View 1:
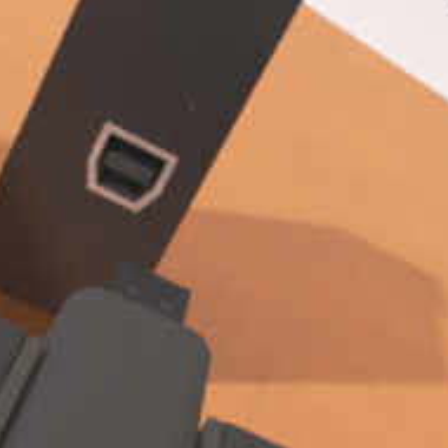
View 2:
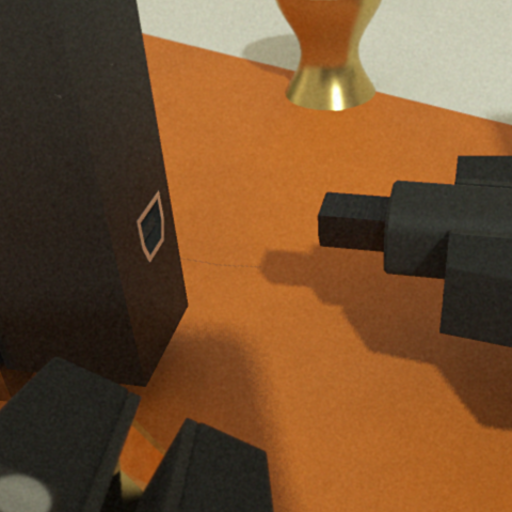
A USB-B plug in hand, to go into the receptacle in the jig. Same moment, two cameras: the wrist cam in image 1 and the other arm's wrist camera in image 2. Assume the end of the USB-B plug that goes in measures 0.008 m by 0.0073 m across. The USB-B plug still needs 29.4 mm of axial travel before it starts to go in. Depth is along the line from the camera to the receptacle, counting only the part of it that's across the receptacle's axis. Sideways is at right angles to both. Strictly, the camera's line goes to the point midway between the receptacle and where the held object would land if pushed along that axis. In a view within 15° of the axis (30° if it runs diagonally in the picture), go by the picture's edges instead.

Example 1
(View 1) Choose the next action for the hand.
Move the USB-B plug 7.4 mm to the left and 0.8 mm toward the viewer. Then slide it straight in.
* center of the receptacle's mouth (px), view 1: (127, 170)
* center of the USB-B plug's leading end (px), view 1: (143, 300)
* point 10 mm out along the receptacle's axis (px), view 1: (113, 199)
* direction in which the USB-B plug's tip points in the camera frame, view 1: [-0.01, -0.42, 0.91]
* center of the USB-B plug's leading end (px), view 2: (321, 220)
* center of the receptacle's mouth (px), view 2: (152, 228)
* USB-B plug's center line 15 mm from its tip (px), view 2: (405, 227)
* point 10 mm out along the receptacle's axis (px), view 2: (205, 233)
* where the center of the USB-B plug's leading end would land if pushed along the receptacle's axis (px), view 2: (166, 207)
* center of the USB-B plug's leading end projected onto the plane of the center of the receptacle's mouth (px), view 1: (177, 196)
